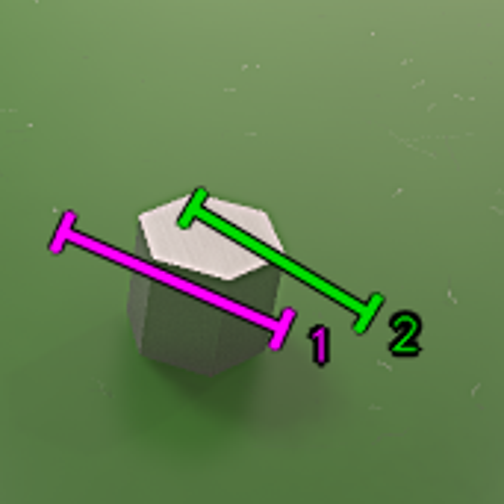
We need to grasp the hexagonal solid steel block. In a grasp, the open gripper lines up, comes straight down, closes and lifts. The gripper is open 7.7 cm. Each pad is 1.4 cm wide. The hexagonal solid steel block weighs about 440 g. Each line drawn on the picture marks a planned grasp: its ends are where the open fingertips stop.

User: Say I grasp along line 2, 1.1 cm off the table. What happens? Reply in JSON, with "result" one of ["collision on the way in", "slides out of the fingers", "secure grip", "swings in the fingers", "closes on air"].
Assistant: {"result": "closes on air"}
